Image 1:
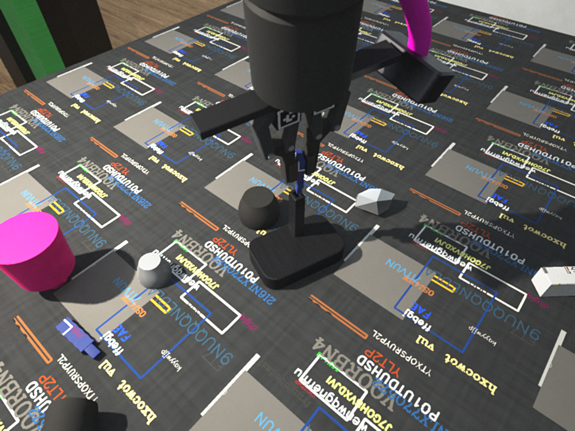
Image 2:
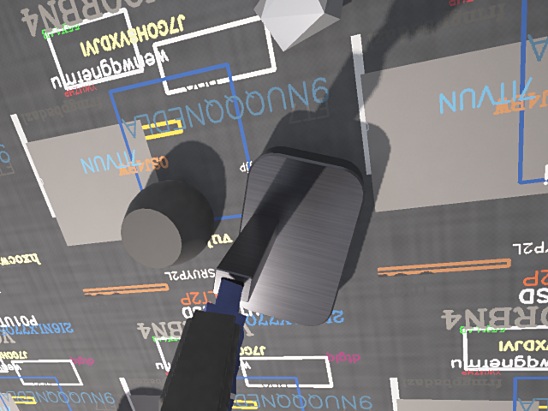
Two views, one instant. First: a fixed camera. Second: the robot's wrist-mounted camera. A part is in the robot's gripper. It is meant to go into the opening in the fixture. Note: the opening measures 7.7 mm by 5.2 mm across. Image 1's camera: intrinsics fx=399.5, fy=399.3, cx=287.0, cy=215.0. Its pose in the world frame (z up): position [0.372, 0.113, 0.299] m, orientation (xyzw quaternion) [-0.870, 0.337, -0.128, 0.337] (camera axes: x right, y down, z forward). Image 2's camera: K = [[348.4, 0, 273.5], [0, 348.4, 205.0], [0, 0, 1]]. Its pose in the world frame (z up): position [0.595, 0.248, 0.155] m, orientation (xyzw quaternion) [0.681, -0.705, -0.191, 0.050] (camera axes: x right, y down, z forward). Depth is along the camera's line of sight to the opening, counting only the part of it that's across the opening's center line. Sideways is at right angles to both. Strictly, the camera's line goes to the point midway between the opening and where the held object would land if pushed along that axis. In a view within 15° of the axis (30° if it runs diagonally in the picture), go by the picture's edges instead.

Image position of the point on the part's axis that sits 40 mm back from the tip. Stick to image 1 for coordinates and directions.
(299, 160)
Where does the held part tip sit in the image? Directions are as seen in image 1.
(298, 190)
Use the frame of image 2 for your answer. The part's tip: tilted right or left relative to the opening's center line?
left
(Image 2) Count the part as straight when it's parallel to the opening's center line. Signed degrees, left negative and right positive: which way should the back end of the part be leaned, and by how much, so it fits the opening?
-11.2°
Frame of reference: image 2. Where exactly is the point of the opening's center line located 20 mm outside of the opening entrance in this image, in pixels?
(209, 328)
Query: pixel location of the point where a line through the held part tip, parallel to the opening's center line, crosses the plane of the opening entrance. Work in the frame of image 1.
(298, 193)
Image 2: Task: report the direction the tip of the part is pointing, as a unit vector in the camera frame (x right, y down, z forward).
[0.03, -0.46, 0.89]
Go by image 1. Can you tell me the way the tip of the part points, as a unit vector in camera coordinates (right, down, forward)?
[0.00, 0.51, 0.86]
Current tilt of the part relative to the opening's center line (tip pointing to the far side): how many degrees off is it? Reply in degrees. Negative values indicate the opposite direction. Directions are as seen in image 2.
-2.4
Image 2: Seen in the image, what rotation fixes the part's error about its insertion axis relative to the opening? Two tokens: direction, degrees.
anticlockwise 15.2
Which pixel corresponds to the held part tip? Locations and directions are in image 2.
(230, 287)
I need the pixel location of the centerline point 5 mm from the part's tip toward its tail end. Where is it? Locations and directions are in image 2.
(227, 298)
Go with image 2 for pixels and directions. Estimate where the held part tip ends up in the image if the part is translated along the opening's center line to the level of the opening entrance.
(232, 282)
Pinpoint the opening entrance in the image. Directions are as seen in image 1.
(296, 194)
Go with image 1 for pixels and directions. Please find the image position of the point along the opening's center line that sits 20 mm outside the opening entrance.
(297, 176)
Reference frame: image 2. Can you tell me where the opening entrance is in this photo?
(232, 286)
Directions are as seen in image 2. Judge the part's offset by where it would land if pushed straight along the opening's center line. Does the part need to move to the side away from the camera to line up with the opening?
Yes
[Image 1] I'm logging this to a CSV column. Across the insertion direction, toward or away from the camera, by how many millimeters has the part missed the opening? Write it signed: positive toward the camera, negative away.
-0.6
